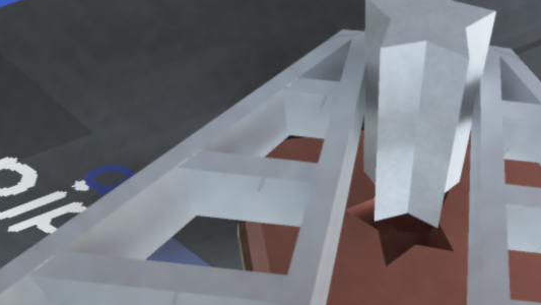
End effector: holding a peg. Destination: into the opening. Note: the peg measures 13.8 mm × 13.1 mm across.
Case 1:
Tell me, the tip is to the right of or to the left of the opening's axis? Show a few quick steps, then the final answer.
Tip at (410, 188), opening at (404, 215)
Gap along the axis ≈ 7.3 mm
Pushed straight in, it lands at (399, 216)
Its miss has a component of 4.5 px left
Scale that way ≈ 6.64 px/mm
Offset = 4.5 / 6.64 = 0.7 mm
=> left

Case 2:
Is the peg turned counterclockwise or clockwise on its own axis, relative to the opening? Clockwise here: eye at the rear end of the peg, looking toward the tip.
clockwise

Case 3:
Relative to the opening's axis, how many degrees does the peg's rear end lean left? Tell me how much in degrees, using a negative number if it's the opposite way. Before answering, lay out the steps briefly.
Tip at (410, 188)
20 mm back along its center line: (421, 85)
If it were straight, that would be at (447, 89)
The difference has a component of 25.4 px left
At about 8.68 px/mm, that's 25.4 / 8.68 = 2.9 mm
Its rear end leans asin(2.9 / 20) = 8° that way, so its tip points right
=> +8

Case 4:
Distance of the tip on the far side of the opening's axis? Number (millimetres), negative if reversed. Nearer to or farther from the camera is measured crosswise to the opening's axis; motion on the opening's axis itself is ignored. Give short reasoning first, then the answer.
Tip at (410, 188), opening at (404, 215)
Gap along the axis ≈ 7.3 mm
Pushed straight in, it lands at (399, 216)
Its miss has a component of 2.6 px to the near side
Scale that way ≈ 5.58 px/mm
Offset = 2.6 / 5.58 = 0.5 mm
=> -0.5
